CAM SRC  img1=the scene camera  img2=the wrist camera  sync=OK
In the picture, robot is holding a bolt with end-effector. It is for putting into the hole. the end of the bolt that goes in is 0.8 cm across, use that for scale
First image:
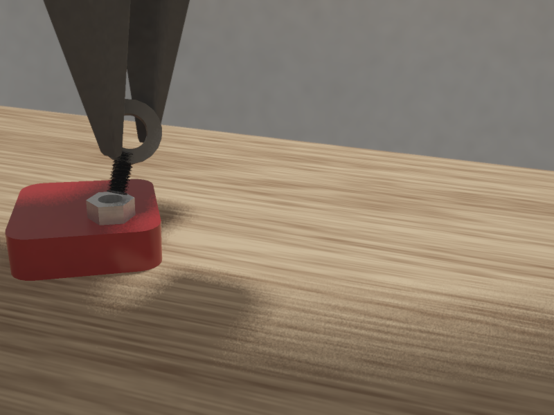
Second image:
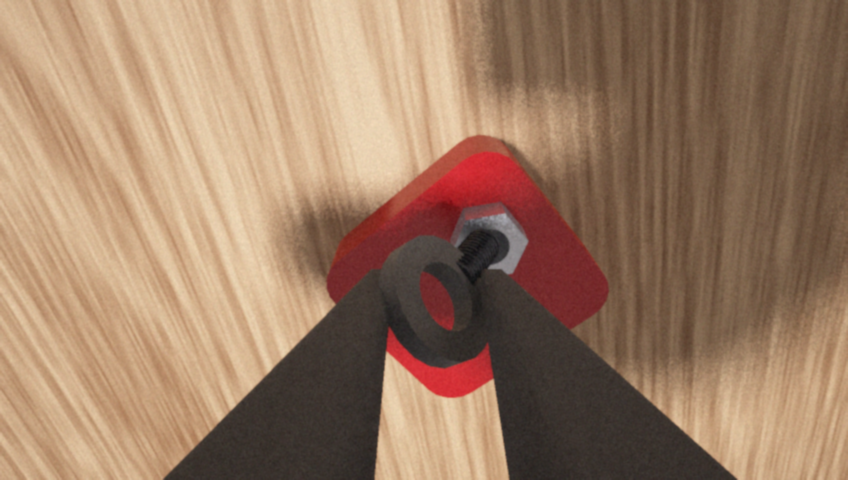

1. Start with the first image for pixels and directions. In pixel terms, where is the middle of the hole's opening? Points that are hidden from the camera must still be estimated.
(110, 198)
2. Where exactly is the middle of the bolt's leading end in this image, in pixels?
(116, 193)
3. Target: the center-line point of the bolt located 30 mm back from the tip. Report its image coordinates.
(132, 116)
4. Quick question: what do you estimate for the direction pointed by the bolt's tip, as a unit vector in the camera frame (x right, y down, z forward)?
[-0.18, 0.98, -0.06]
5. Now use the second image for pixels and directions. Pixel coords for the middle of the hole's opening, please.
(489, 247)
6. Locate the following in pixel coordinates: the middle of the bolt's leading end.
(484, 243)
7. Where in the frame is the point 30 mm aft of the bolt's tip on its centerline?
(423, 318)
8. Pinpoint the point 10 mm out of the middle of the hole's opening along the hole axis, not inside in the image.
(495, 268)
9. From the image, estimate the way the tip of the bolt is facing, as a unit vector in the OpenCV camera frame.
[0.45, -0.43, 0.78]
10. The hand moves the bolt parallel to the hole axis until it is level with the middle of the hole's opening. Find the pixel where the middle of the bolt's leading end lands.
(483, 239)
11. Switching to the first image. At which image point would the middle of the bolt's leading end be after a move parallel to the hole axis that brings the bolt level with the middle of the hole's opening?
(117, 198)
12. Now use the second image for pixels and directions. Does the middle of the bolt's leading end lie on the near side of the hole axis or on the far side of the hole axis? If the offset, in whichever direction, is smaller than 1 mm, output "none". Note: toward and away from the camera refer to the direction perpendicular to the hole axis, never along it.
near side
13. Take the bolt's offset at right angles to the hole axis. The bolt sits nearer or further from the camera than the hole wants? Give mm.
Nearer, 2.3 mm.
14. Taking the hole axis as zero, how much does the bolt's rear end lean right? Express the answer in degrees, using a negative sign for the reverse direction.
-27
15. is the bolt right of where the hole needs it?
no
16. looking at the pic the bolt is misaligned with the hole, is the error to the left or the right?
to the left
